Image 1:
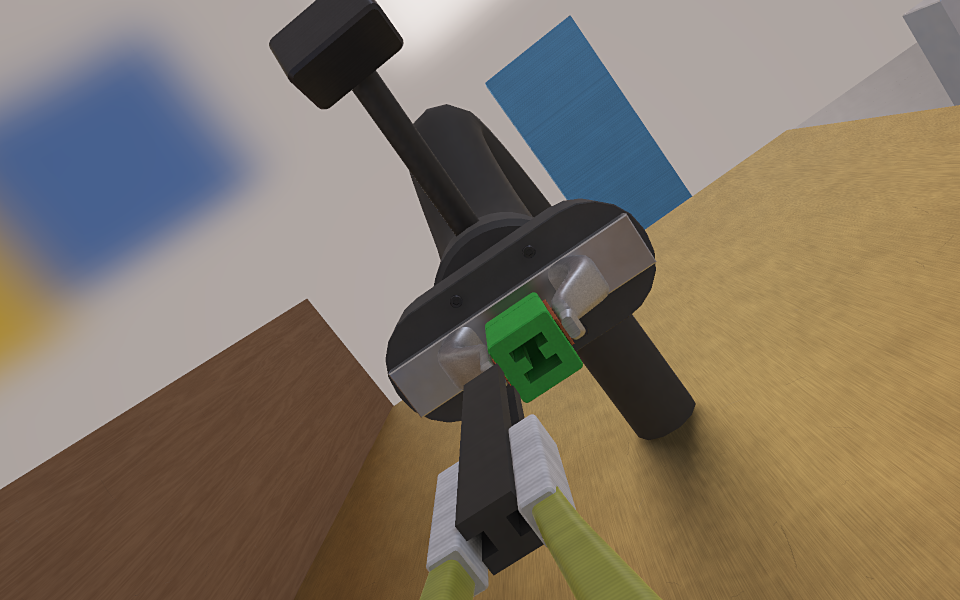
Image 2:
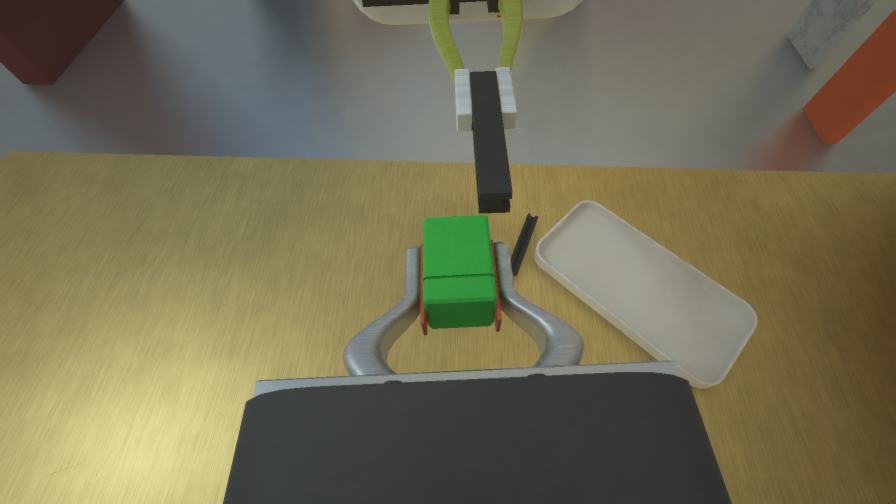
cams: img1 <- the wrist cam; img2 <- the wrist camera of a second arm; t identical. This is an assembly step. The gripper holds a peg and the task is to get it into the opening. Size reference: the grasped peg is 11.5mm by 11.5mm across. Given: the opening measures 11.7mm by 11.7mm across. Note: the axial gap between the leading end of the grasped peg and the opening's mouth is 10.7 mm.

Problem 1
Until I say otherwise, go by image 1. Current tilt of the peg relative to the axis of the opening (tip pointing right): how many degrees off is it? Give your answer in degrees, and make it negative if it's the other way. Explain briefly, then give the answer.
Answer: Tip at [491, 389]
50 mm back along its center line: [498, 476]
If it were straight, that would be at [502, 475]
The difference has a component of 4.3 px left
At about 4.96 px/mm, that's 4.3 / 4.96 = 0.9 mm
Its tail end leans asin(0.9 / 50) = 1° that way, so its tip points right
Answer: 1
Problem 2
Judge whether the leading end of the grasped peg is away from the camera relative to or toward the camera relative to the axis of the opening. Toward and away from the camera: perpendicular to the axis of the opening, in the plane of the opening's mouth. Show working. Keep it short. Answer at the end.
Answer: Image 1: tip at [491, 389], opening at [535, 357]
Image 2: tip at [495, 203], opening at [456, 234]
Let g be the gap along the axis, d the offset away from image 1's camera, and s the offset to the right in image 1
s ≈ -14.6 mm
In image 1 it looks 4.0 mm out along the axis: 0.31 g + 0.94 d + 0.12 s = 4.0
In image 2 it looks 10.3 mm out along the axis: 0.83 g - 0.53 d - 0.2 s = 10.3
Solving: g = 10.6 mm, d = 2.6 mm
Answer: away
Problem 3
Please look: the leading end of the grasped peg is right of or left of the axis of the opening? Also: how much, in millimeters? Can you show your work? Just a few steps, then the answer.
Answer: Tip at [491, 389], opening at [535, 357]
Gap along the axis ≈ 10.7 mm
Pushed straight in, it lands at [490, 377]
Its miss has a component of 48.7 px left
Scale that way ≈ 3.33 px/mm
Offset = 48.7 / 3.33 = 14.6 mm
Answer: left, 14.6 mm
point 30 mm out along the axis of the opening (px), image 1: [549, 393]
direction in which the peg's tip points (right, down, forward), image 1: [-0.01, -0.20, 0.98]
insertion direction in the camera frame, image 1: [-0.02, -0.20, 0.98]
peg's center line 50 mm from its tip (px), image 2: [485, 111]
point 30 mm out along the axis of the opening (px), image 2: [452, 171]
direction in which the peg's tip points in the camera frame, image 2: [0.02, 0.84, -0.54]
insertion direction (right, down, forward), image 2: [0.04, 0.84, -0.54]
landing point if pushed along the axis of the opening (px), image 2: [498, 227]
